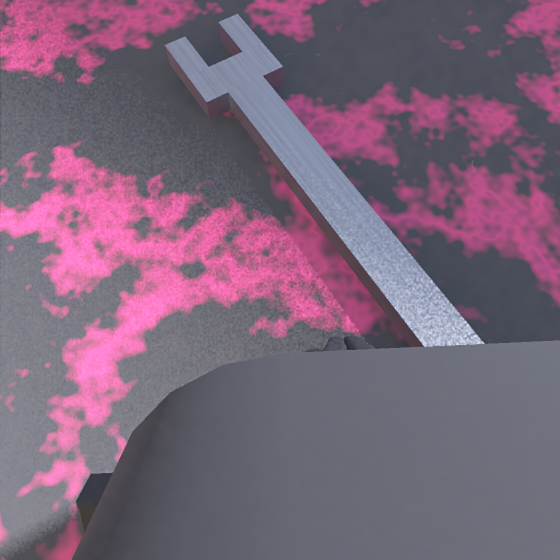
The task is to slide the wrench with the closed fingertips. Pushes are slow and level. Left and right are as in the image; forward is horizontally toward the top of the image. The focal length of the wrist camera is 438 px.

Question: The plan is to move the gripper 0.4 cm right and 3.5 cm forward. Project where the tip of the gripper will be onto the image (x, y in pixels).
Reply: [351, 230]

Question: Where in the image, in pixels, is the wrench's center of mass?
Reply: [315, 180]

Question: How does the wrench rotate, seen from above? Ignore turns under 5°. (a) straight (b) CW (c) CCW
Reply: c
